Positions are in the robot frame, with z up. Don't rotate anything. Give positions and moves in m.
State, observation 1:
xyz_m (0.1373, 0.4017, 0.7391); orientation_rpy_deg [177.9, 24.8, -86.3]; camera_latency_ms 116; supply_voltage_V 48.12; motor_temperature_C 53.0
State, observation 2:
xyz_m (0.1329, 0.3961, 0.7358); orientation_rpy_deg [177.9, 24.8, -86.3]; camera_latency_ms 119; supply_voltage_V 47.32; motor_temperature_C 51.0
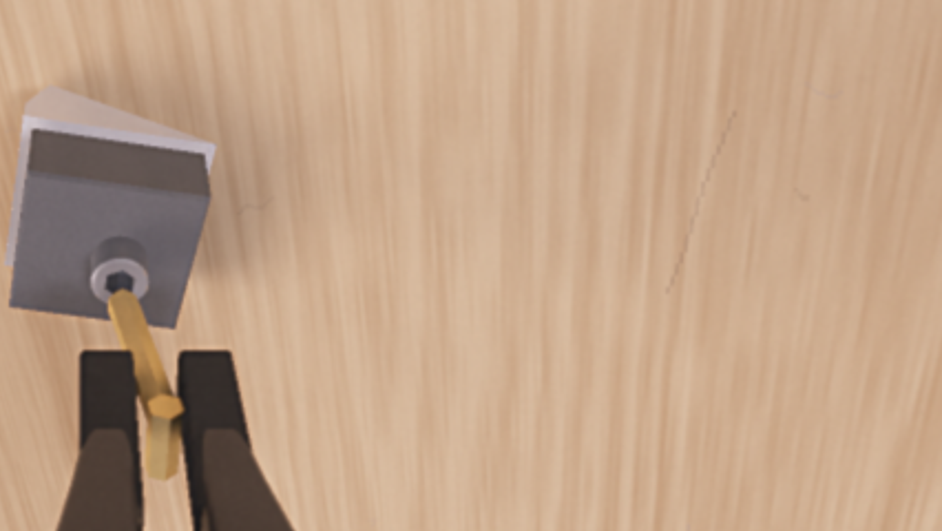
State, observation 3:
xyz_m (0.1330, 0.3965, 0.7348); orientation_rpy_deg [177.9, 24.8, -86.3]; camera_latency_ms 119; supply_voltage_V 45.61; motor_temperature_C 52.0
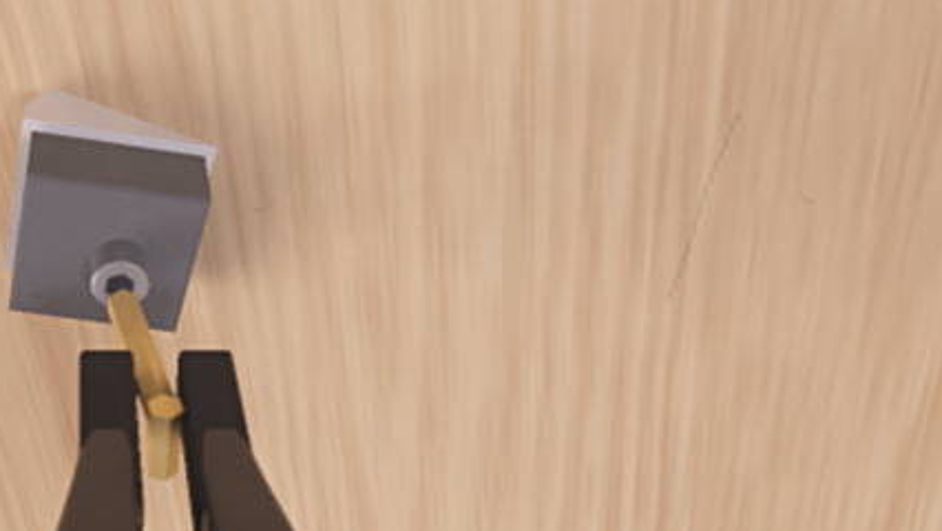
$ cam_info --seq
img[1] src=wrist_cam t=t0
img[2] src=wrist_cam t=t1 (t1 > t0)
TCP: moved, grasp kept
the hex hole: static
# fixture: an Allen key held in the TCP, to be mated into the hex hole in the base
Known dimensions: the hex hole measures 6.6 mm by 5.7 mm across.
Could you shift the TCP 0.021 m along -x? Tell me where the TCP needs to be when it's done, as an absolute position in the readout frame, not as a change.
(0.1120, 0.3965, 0.7348)
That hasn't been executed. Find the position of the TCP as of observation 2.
(0.1329, 0.3961, 0.7358)
